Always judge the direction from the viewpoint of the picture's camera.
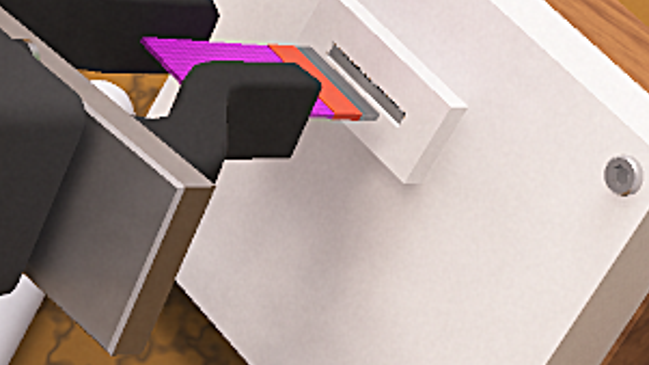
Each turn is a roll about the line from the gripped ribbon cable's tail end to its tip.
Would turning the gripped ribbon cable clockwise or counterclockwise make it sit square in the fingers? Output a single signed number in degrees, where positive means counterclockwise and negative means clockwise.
+7
